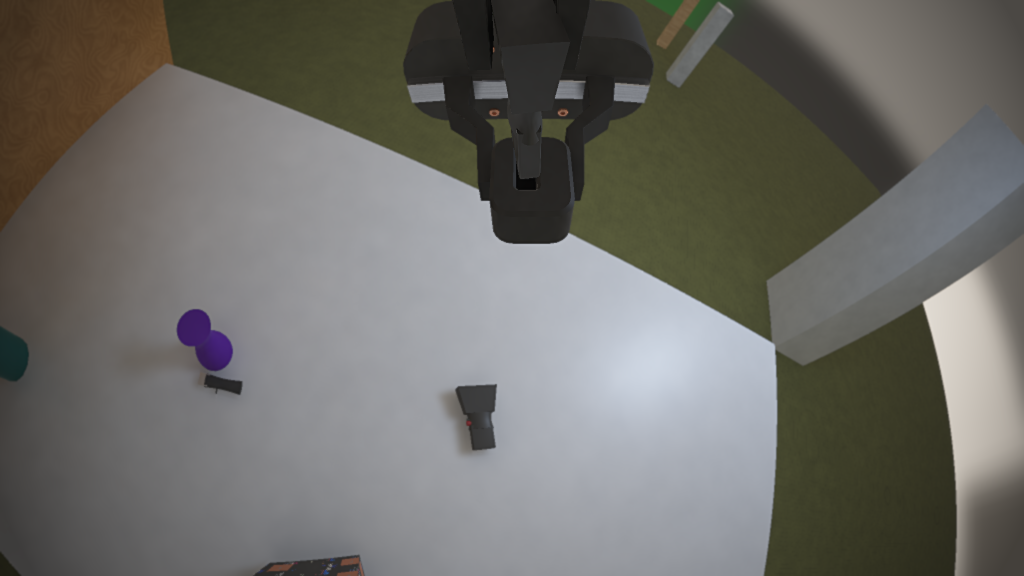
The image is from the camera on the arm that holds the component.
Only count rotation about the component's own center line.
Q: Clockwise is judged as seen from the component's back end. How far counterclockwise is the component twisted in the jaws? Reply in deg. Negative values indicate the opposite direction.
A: 8
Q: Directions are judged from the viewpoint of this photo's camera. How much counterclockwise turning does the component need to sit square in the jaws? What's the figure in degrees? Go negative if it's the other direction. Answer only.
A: -8
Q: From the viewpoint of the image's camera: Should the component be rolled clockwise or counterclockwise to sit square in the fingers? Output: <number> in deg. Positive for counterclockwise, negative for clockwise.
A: -8
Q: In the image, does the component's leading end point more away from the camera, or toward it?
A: away
